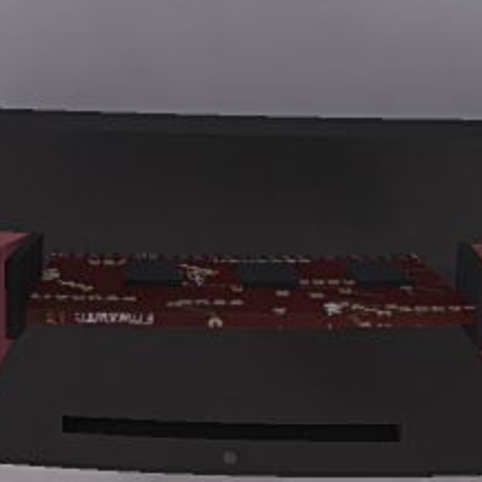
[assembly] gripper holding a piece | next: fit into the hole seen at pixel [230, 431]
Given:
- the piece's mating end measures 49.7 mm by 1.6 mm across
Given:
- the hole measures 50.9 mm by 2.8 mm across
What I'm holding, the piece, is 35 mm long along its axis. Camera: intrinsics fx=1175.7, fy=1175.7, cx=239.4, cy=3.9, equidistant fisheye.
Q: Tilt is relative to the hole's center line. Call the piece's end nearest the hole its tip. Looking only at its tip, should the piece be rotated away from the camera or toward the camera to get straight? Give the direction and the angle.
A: Toward the camera, 4°
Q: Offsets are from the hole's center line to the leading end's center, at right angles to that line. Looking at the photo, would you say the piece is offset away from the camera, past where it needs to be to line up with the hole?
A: No
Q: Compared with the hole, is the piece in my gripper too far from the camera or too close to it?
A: It's too close to the camera.
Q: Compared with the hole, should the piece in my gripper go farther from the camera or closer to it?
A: It should go farther from the camera.
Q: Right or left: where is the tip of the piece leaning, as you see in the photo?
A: left
